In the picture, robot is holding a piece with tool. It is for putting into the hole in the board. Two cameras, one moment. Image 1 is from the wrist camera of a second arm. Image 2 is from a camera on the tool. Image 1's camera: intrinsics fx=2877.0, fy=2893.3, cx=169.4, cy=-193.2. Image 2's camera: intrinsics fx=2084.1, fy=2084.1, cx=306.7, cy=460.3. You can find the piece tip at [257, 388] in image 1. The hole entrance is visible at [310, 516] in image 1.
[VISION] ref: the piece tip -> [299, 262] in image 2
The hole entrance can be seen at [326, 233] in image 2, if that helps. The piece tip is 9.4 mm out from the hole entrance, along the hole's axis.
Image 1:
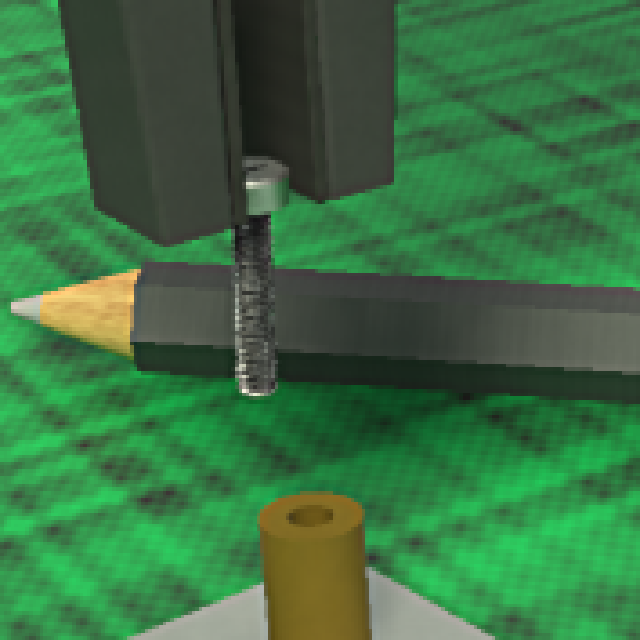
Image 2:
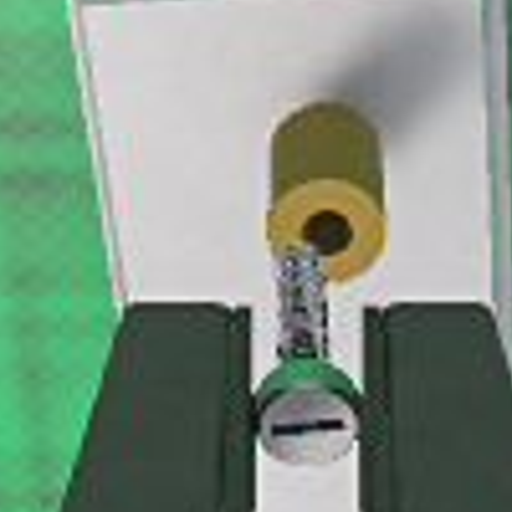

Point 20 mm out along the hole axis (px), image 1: [290, 258]
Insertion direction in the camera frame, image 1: [0.08, 0.97, 0.21]
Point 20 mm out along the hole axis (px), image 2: [329, 407]
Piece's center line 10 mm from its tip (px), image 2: [304, 356]
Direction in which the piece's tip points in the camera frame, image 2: [-0.03, -0.60, 0.80]
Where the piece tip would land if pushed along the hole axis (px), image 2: [299, 187]
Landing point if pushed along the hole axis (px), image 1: [267, 506]

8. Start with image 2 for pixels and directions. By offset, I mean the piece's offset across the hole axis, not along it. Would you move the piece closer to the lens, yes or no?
No

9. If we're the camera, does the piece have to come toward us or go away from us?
away from us

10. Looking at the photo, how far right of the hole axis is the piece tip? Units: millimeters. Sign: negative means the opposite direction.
-1.7
